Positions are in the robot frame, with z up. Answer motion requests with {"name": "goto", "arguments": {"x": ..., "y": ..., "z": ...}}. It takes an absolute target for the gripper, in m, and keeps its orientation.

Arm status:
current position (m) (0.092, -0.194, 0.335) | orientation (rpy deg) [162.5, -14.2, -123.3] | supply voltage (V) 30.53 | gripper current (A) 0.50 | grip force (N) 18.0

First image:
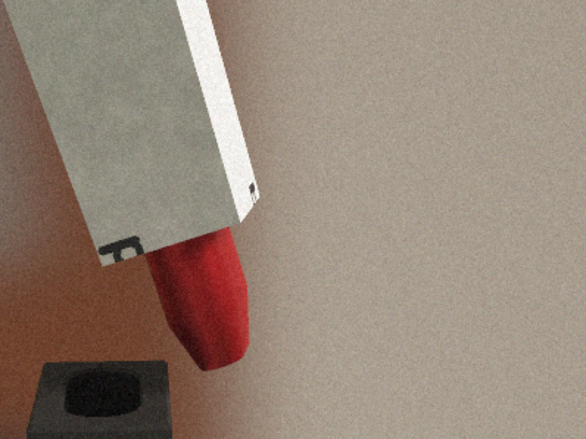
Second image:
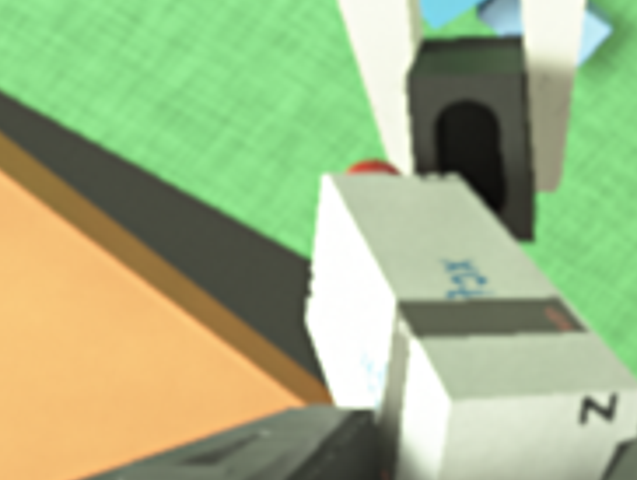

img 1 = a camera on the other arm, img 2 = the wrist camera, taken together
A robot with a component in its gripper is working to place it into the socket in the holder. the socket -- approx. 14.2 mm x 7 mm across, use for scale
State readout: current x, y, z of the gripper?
(0.092, -0.194, 0.335)
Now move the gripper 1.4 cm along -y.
{"name": "goto", "arguments": {"x": 0.092, "y": -0.208, "z": 0.335}}
